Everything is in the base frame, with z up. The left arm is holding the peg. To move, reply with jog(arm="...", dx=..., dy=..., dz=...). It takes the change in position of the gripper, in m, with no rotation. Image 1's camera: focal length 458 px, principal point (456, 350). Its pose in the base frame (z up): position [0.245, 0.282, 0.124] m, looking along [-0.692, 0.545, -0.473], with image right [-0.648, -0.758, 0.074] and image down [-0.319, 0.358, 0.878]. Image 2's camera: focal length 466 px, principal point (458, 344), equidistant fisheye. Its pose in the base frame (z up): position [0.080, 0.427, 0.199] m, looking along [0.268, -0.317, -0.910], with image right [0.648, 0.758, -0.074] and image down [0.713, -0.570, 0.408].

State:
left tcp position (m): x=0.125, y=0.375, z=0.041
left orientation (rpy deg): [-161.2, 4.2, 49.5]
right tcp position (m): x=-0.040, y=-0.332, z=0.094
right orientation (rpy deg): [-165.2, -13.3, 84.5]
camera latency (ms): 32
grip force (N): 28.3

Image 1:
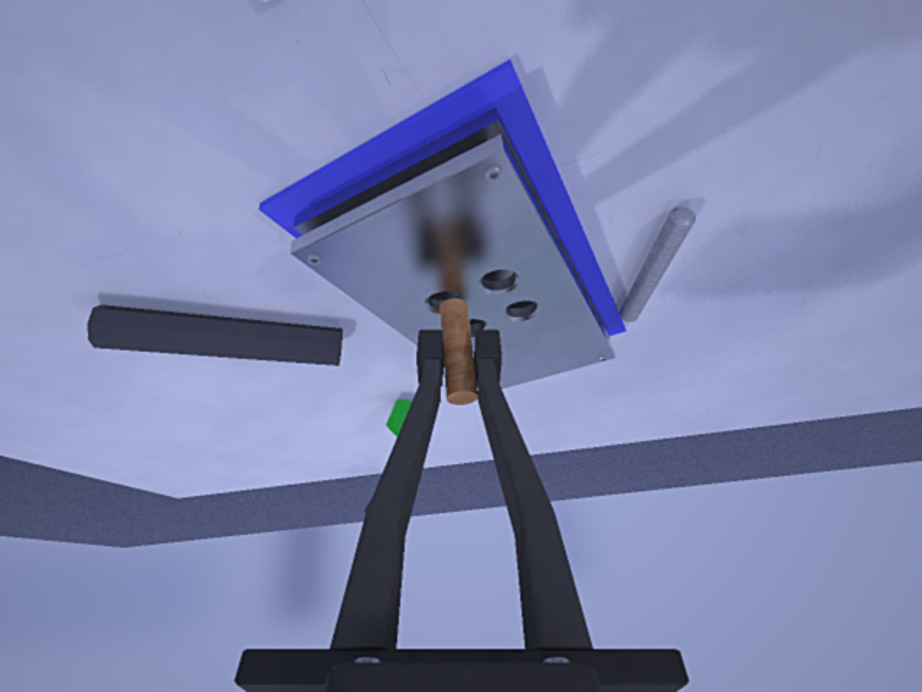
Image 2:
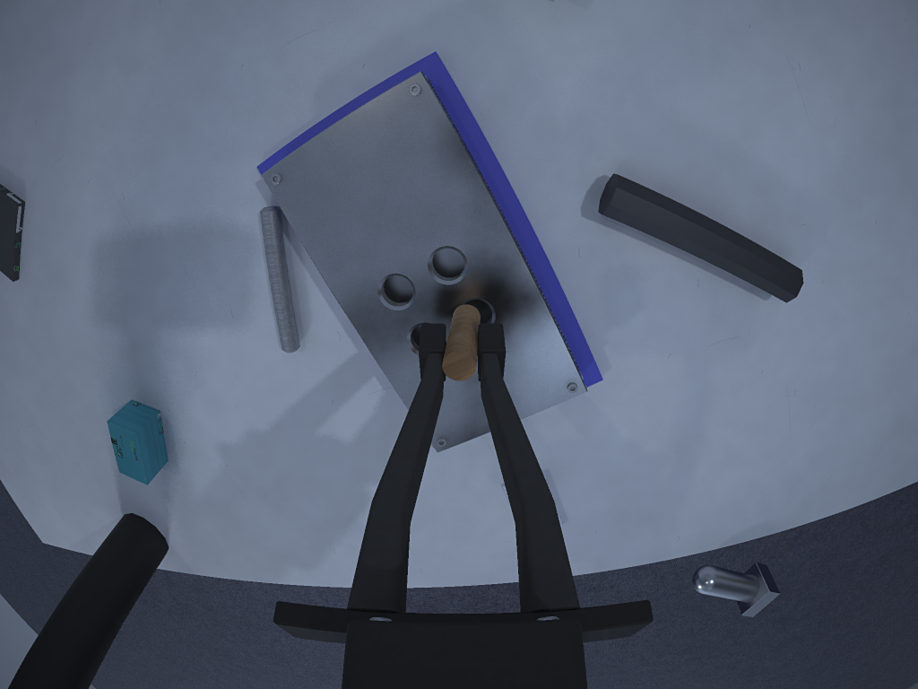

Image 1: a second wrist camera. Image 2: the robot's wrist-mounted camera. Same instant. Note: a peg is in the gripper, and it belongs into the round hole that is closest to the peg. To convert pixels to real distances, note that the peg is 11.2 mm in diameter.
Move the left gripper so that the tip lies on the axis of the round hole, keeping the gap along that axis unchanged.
jog(arm="left", dx=0.003, dy=0.003, dz=0.000)
